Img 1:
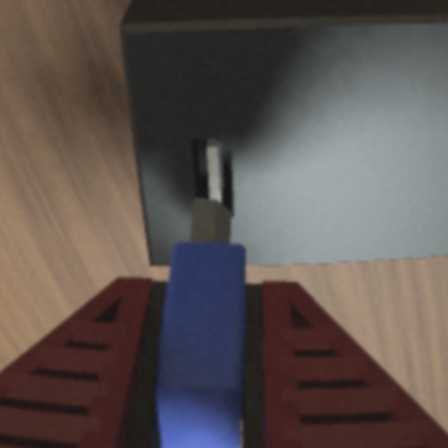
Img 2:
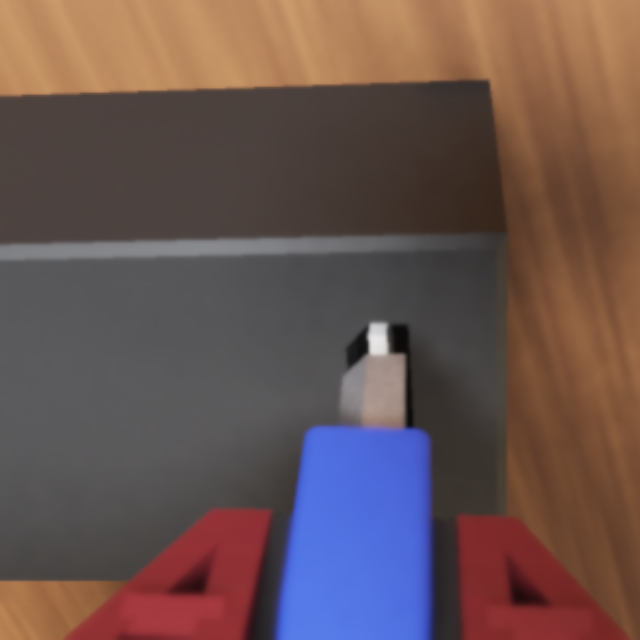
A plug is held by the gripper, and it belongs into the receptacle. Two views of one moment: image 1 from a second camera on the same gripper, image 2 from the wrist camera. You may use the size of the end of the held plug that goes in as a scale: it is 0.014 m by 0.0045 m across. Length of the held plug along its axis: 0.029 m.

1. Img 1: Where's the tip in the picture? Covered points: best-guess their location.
x=213, y=240
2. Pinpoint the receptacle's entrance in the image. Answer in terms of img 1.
x=214, y=185
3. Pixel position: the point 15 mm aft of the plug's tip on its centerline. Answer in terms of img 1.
x=207, y=328
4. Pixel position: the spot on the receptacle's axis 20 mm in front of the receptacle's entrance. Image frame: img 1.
x=206, y=286
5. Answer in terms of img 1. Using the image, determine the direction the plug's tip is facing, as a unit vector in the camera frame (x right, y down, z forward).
[0.05, -0.45, 0.89]
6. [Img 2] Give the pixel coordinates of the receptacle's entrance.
x=380, y=395
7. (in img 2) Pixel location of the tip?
x=374, y=427
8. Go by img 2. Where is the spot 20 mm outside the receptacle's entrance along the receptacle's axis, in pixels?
x=370, y=594
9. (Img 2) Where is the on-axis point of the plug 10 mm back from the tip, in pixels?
x=368, y=526
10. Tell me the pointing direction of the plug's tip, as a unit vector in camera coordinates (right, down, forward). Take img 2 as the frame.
[0.05, -0.45, 0.89]
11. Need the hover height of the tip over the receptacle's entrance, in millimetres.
7.6
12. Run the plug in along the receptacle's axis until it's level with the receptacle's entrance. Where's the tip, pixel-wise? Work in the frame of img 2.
x=378, y=362
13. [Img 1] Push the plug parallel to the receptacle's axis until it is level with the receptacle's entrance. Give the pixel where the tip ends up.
x=215, y=206
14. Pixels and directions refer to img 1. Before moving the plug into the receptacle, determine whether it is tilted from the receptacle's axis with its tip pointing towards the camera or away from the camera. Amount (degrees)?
2.3 deg towards
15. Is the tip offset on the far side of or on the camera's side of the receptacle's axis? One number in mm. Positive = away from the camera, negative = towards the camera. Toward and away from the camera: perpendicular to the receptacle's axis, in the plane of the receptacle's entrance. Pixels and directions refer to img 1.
3.4
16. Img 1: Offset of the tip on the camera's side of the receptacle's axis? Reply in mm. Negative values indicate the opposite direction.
-3.4
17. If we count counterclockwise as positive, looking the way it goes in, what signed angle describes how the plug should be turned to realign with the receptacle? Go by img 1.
2.7°
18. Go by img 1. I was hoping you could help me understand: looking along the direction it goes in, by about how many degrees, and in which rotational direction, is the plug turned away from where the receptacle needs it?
2.7° clockwise
